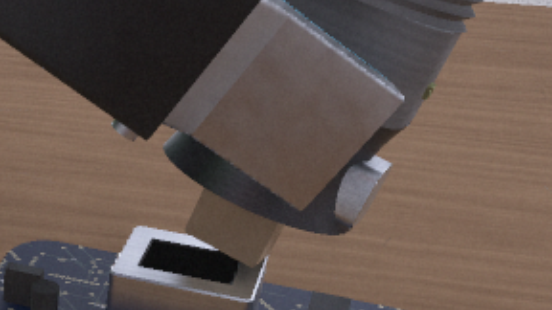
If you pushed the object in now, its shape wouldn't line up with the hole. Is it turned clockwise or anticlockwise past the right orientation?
It's turned clockwise past it.
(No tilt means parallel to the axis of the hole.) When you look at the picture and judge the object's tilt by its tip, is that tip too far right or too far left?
The tip is too far left.
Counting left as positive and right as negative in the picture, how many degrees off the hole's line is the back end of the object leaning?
-15.0°
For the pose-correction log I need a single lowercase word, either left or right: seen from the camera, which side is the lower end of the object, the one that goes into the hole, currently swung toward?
left
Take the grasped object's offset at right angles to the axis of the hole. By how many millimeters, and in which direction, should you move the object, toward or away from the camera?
4 mm toward the camera
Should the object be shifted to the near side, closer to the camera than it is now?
Yes
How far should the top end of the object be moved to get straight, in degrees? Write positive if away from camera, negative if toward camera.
-6.1°
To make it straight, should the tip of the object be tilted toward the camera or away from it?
The tip should be tilted 6.1° away from the camera.
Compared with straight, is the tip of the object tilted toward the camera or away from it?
The tip is tilted 6.1° toward the camera.
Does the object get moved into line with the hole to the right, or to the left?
left
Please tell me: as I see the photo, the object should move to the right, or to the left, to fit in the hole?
To the left
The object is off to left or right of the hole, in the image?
Right
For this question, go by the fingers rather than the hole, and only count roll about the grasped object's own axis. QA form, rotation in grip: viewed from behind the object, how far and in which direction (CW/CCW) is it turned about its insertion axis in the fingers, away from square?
25.7° CW
